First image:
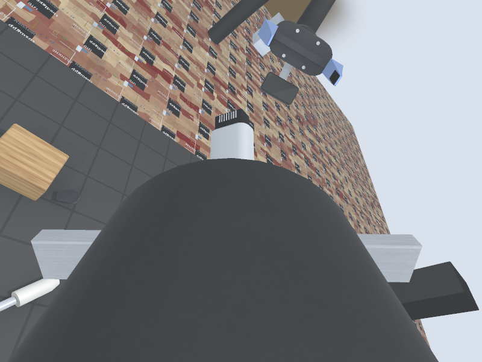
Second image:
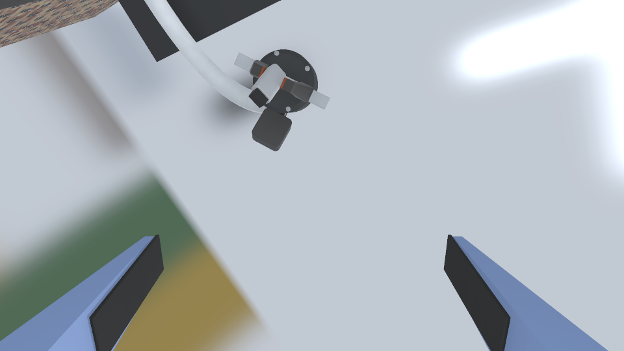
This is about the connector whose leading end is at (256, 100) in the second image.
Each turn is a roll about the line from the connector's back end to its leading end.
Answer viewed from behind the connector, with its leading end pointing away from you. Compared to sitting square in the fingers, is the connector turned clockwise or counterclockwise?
counterclockwise

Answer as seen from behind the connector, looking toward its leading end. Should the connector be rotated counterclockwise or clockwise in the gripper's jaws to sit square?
clockwise

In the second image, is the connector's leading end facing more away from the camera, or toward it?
toward

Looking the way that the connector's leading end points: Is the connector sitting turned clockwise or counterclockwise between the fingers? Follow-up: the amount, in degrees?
counterclockwise, 30°
